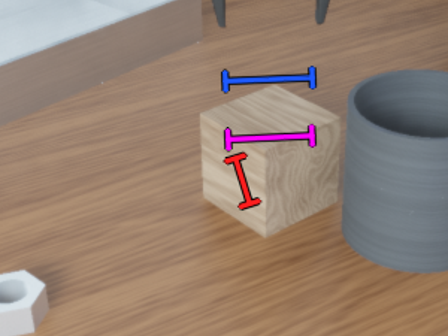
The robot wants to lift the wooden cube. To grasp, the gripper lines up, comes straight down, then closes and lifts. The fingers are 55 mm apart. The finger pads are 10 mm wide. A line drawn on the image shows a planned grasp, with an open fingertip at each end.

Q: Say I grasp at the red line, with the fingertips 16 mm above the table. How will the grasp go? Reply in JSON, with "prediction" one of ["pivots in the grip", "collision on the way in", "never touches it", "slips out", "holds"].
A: {"prediction": "collision on the way in"}
